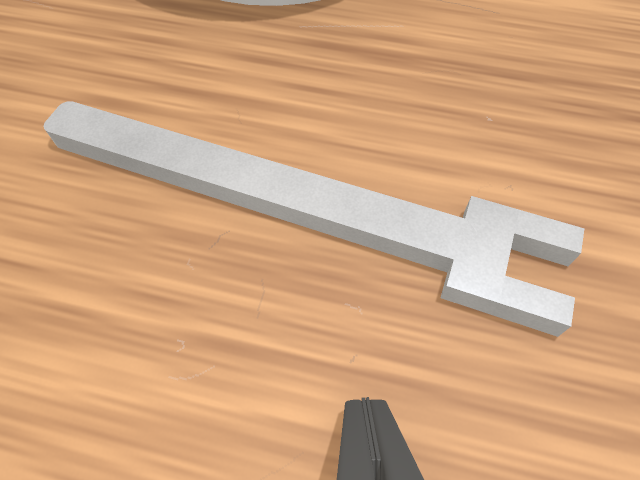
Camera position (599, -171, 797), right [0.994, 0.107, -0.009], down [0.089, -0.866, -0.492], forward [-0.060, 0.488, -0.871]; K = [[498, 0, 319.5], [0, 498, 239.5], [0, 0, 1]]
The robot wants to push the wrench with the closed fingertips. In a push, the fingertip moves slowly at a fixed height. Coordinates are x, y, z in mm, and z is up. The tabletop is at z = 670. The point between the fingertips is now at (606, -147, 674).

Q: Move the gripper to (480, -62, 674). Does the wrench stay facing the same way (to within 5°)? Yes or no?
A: Yes
